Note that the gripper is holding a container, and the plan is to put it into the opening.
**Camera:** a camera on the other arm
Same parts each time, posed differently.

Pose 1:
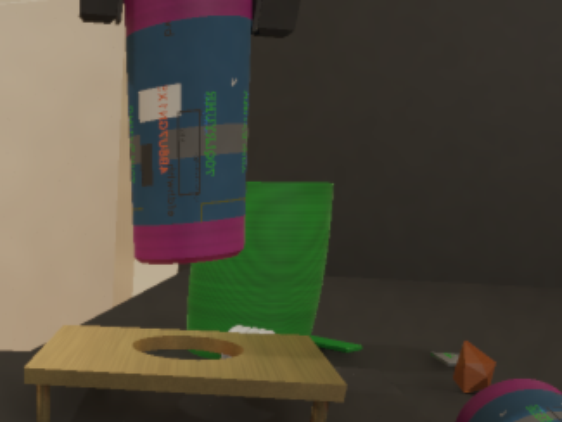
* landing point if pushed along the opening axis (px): (180, 339)

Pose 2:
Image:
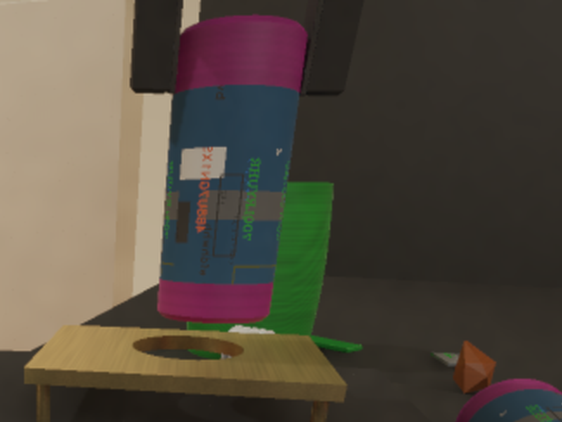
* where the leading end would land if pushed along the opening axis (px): (208, 347)
